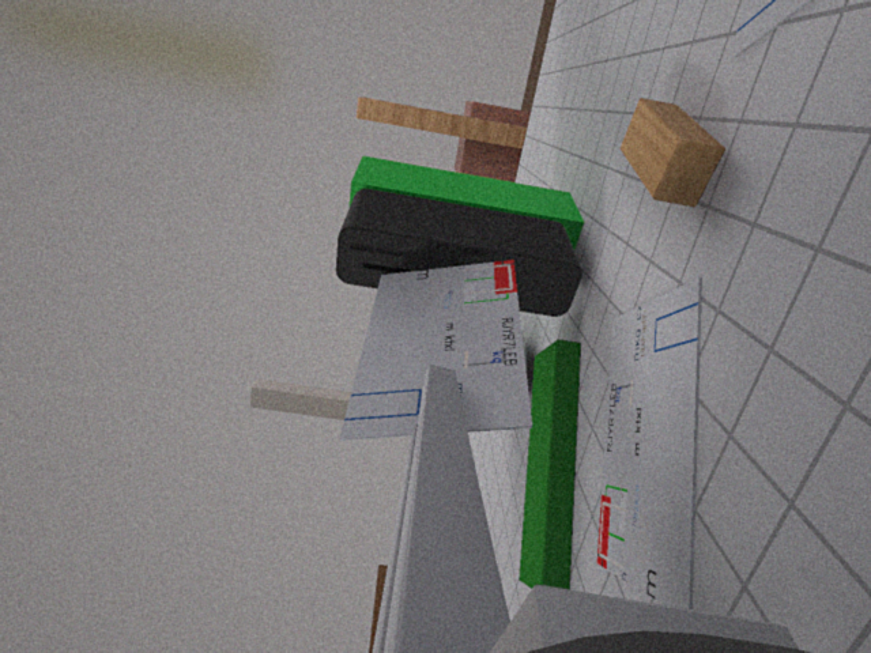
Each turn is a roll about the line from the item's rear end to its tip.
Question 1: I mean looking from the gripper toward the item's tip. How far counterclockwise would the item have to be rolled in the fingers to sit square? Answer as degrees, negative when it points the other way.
-25
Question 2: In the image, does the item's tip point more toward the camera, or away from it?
away
